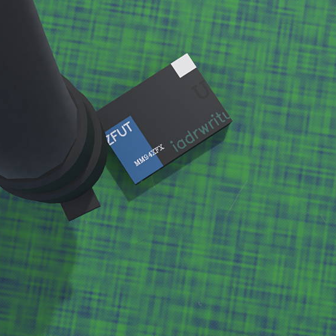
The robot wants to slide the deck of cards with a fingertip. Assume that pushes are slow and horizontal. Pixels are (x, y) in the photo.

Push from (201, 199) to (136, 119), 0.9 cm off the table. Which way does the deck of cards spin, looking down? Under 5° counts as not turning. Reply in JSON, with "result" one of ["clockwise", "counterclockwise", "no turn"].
{"result": "clockwise"}
